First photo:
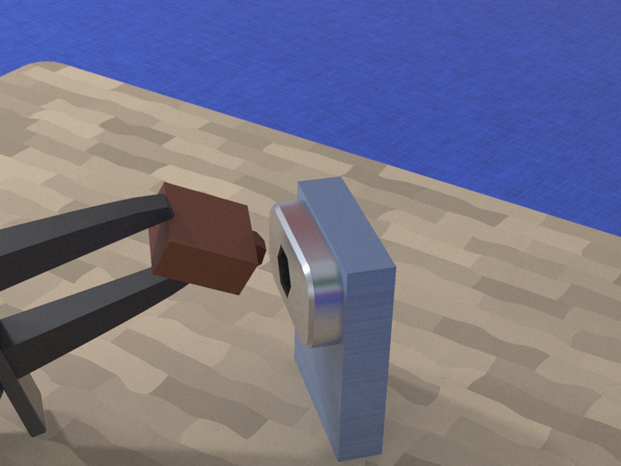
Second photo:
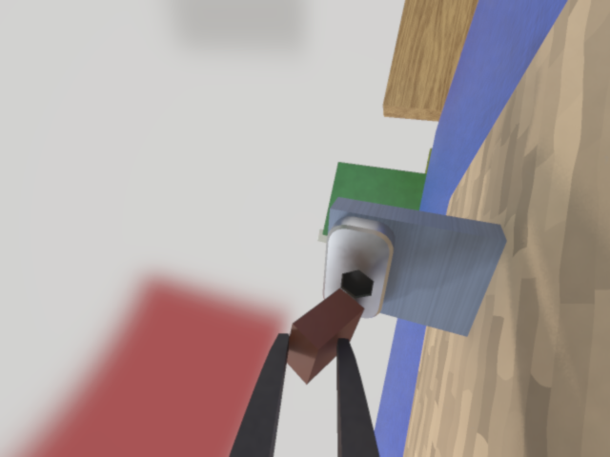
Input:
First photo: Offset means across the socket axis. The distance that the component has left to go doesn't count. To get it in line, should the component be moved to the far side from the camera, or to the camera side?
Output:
To the camera side, 11.2 mm.
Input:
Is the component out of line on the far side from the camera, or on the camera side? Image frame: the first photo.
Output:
On the far side from the camera, 11.2 mm.
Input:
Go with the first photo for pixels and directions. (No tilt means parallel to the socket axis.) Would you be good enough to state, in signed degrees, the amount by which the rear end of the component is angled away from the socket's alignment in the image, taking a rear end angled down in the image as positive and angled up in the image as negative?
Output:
-21°
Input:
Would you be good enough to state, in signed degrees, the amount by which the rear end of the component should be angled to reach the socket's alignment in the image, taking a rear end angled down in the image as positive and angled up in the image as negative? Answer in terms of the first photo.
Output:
+21°
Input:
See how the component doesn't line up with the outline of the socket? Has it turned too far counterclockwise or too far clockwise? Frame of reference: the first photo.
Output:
clockwise
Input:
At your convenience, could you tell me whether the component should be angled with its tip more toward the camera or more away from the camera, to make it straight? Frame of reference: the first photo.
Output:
Toward
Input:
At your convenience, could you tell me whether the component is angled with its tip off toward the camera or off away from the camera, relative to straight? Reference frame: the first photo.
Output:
Away
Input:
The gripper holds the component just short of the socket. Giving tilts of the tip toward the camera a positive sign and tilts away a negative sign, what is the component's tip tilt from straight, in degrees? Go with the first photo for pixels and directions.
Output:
-13°
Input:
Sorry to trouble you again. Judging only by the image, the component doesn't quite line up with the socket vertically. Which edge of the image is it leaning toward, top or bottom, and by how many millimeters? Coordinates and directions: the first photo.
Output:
Top, 7.4 mm
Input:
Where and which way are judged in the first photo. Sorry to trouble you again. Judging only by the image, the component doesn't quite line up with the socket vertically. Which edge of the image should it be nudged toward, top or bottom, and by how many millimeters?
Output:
Bottom, 7.4 mm
